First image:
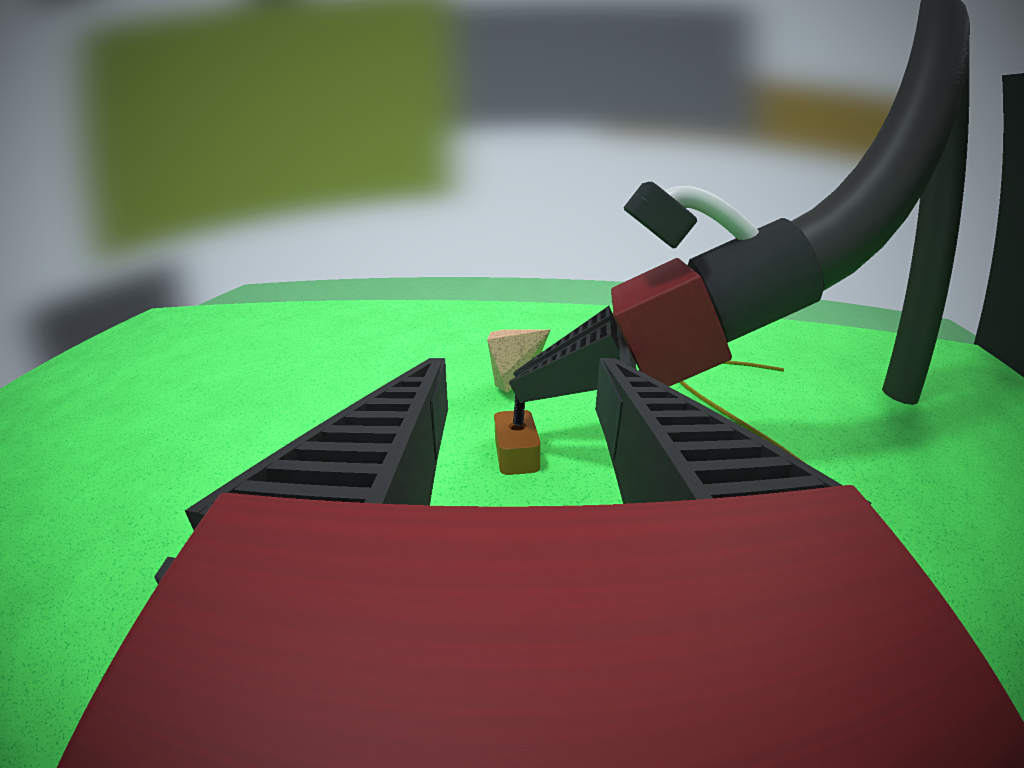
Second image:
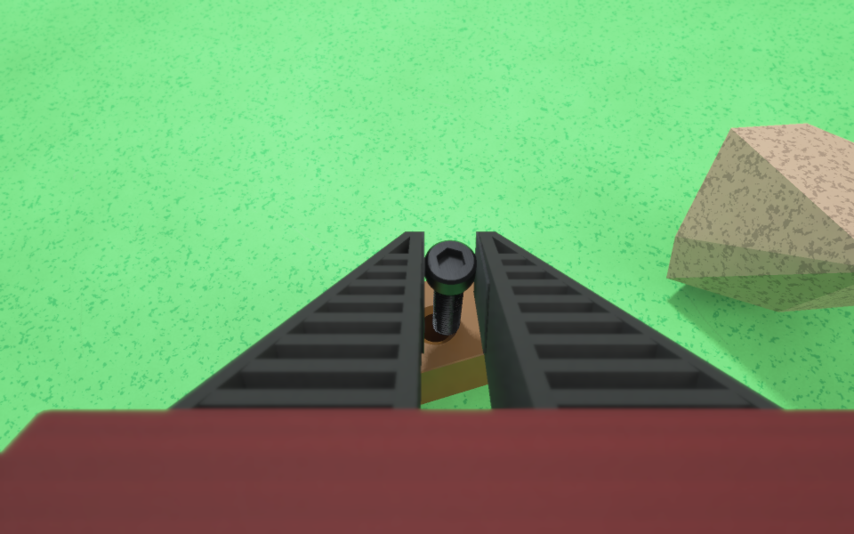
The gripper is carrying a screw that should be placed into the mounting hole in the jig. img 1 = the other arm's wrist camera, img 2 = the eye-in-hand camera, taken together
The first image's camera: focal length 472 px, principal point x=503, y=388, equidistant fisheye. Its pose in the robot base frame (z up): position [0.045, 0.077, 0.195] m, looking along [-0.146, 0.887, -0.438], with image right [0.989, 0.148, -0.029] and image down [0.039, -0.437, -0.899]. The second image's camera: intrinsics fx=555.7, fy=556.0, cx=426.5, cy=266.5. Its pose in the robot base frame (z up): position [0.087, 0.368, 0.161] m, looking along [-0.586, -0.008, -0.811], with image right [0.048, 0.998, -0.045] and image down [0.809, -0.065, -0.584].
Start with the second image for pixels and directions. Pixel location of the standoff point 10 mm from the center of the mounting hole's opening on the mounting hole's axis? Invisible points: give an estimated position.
x=434, y=306
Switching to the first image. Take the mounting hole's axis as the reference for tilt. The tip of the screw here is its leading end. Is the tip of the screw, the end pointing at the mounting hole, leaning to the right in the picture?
No
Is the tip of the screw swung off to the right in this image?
No.
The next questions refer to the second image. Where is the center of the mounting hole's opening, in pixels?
x=435, y=324
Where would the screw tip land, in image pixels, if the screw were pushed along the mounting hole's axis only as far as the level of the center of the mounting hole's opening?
x=446, y=324
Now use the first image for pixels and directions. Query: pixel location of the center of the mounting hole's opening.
x=517, y=426
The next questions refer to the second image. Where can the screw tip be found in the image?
x=446, y=323
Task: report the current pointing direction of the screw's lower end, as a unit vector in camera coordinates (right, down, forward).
[0.00, 0.52, 0.86]
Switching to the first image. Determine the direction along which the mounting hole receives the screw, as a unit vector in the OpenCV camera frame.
[0.03, 0.90, 0.44]
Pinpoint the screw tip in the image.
x=518, y=423
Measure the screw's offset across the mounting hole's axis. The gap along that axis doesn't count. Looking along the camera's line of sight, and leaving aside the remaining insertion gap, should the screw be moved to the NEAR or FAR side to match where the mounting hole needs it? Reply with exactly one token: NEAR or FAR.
NEAR
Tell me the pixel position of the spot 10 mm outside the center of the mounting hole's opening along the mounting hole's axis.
x=517, y=413
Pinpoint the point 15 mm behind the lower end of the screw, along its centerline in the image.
x=519, y=404
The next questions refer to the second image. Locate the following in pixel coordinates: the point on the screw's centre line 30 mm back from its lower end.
x=450, y=269
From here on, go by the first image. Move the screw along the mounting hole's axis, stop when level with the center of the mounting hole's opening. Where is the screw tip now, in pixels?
x=518, y=423
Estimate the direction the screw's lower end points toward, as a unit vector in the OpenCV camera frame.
[-0.06, 0.91, 0.41]
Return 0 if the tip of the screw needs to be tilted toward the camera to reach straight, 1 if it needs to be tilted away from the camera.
1
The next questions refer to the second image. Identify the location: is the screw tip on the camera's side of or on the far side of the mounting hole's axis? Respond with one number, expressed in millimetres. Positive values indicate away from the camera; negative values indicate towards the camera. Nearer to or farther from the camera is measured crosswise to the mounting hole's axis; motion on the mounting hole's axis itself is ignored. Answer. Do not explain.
-0.1
